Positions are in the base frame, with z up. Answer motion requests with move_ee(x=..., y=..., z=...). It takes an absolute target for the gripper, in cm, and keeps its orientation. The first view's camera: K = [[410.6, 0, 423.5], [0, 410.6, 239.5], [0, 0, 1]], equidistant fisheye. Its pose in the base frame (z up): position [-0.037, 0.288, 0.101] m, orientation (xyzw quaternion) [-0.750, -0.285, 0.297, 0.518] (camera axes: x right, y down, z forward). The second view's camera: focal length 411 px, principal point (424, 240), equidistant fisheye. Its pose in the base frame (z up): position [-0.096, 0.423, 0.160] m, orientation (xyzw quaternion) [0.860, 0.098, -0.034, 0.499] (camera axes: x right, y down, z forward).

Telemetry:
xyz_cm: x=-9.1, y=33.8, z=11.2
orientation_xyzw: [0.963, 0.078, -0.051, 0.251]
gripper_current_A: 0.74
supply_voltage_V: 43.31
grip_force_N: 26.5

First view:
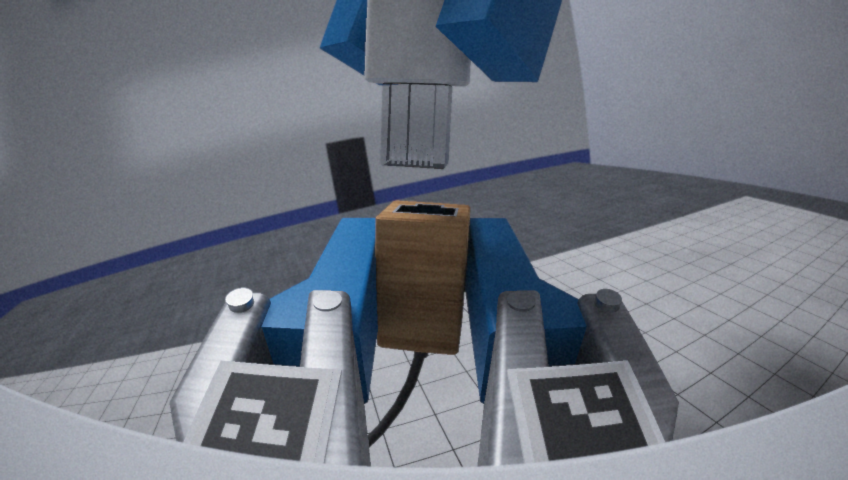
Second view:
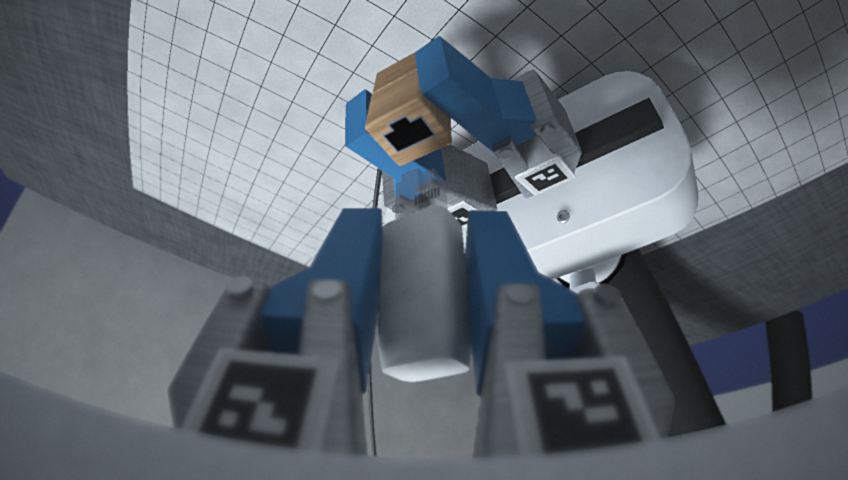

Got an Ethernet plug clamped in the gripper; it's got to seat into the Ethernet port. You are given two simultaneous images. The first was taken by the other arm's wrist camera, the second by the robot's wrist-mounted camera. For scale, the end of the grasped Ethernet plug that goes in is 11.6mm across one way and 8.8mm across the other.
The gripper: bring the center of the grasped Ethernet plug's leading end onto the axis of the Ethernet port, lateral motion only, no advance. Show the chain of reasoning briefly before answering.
Now at x=-9.1, y=33.8, z=11.2
Move by x=-0.5, y=0.7, z=0.0
x: -9.1 - 0.5 = -9.6
y: 33.8 + 0.7 = 34.5
z: 11.2 + 0.0 = 11.2
Answer: move_ee(x=-9.6, y=34.5, z=11.2)
